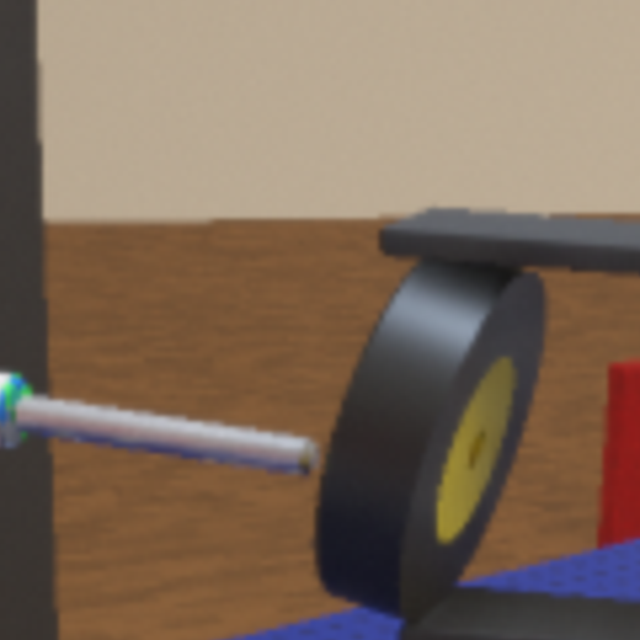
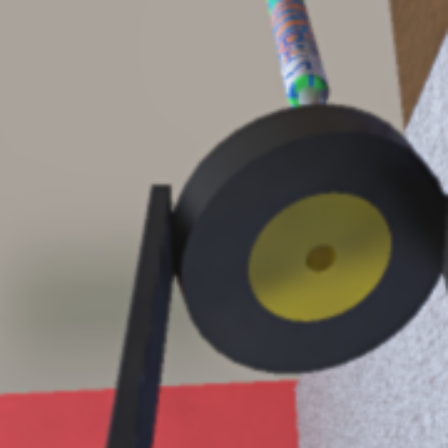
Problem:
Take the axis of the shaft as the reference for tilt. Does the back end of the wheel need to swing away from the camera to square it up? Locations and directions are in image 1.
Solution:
No
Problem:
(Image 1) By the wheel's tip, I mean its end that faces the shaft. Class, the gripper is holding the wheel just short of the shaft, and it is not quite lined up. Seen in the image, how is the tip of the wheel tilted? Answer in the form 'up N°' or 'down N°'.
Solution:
up 11°
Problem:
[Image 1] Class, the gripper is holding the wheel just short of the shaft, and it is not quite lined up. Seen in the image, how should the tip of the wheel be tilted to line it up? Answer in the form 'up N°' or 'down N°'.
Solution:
down 11°
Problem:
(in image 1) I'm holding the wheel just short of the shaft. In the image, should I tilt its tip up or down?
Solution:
Down
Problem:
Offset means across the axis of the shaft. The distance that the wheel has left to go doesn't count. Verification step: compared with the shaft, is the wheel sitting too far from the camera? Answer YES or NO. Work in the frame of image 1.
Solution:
NO
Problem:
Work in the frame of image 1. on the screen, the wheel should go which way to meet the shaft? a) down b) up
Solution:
a
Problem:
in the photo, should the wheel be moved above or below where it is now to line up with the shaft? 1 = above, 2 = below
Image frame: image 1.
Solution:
2
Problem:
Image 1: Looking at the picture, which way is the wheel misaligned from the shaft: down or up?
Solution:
Up
